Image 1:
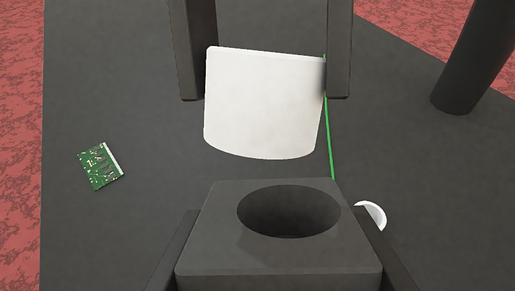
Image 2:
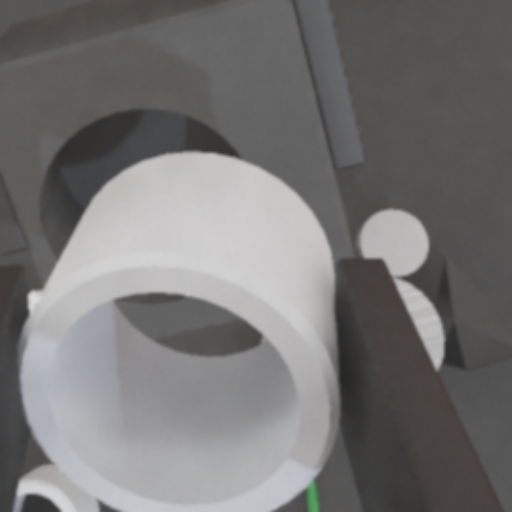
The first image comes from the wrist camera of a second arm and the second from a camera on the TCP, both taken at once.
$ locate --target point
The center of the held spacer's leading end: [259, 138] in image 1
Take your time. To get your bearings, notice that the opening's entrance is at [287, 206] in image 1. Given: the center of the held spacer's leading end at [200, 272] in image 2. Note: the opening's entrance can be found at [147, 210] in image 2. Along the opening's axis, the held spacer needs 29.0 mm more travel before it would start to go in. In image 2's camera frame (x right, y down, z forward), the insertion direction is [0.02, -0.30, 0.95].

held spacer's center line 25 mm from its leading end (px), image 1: [267, 65]
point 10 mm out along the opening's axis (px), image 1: [287, 183]
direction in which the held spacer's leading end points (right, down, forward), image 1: [-0.10, 0.94, 0.33]
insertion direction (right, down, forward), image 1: [0.05, 0.95, 0.29]
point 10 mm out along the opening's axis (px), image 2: [146, 236]
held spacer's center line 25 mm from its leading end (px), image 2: [176, 379]
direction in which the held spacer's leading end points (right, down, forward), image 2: [0.17, -0.30, 0.94]
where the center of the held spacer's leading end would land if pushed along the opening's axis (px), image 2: [194, 188]
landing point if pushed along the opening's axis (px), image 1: [263, 209]

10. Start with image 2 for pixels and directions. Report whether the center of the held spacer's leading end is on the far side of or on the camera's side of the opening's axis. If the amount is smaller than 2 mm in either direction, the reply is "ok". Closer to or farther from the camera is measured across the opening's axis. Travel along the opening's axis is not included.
camera's side

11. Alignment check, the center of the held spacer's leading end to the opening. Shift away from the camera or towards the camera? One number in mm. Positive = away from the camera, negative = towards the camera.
4.4

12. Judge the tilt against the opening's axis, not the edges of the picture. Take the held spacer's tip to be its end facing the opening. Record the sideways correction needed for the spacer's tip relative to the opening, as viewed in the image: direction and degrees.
Left, 9°

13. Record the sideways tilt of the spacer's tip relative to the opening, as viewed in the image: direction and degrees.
Right, 9°

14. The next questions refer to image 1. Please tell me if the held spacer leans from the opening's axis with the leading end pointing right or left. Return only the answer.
left

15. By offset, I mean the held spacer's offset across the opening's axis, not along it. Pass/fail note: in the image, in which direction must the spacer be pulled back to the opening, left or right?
Right

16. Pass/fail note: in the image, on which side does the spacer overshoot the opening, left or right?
Left
